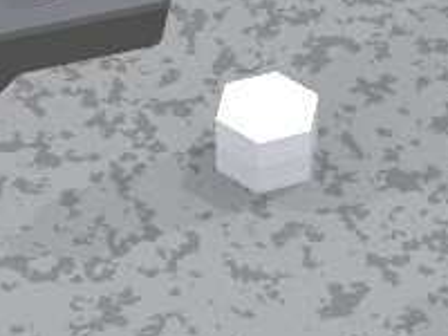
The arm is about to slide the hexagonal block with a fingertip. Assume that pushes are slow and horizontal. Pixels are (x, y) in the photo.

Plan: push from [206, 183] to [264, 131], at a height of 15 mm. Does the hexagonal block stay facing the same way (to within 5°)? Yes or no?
Yes
